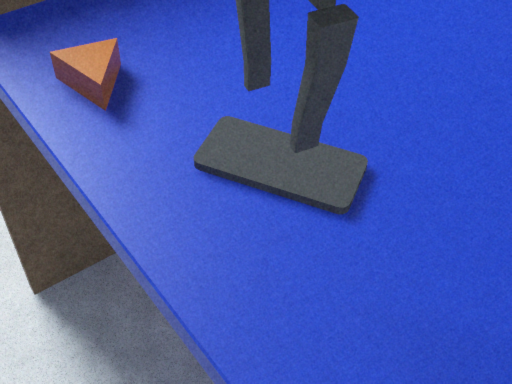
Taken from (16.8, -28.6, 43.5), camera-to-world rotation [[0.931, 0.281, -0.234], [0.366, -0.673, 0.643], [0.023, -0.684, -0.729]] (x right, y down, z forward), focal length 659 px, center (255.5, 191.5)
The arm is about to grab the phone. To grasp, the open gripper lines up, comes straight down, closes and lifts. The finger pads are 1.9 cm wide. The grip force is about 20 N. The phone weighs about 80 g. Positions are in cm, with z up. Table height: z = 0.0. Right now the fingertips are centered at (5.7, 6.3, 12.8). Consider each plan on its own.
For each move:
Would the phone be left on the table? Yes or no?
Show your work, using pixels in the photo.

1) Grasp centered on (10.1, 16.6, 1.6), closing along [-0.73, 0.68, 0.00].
Open fingertips: (338, 132) and (376, 176)
Their height above the table: 1.6 cm
Way in: clear.
Between the pads: nothing. They close 0.7 cm short of it.
Answer: Yes

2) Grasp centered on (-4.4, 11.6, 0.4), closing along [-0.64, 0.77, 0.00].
Open fingertips: (184, 132) and (201, 178)
Their height above the table: 0.4 cm
Way in: clear.
The fingers overlap it by 0.5 cm from their tips.
They meet a corner or a slope.
That's too steep for friction to hold.
Answer: Yes
